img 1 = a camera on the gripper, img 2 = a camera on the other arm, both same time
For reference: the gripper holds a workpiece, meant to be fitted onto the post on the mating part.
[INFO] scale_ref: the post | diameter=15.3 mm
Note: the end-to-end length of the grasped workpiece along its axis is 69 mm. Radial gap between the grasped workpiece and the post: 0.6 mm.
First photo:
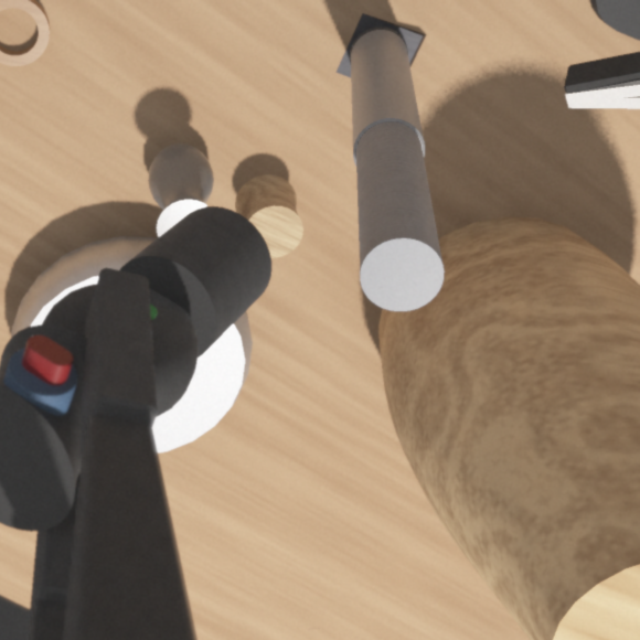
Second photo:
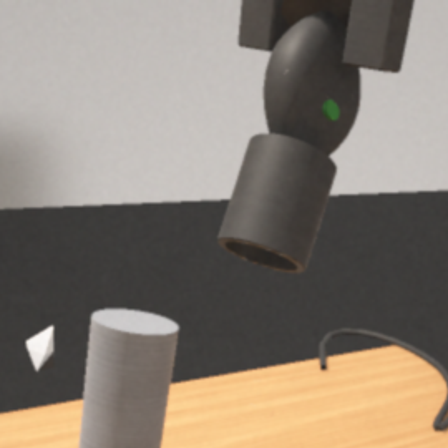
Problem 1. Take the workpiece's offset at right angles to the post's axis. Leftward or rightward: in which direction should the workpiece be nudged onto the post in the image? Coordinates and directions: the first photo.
Rightward
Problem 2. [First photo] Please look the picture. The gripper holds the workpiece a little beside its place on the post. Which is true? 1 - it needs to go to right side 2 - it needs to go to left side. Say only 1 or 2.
1
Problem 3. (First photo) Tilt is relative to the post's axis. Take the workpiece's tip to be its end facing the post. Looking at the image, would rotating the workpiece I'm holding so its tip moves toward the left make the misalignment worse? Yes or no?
No
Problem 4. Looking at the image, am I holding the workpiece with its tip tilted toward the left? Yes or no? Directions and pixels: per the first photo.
No
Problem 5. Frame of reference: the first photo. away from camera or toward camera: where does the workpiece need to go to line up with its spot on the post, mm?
away from camera, 8.2 mm
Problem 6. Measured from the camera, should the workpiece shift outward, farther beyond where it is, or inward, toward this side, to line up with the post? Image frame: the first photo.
Outward
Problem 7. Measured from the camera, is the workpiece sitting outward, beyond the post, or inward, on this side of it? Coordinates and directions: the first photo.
Inward
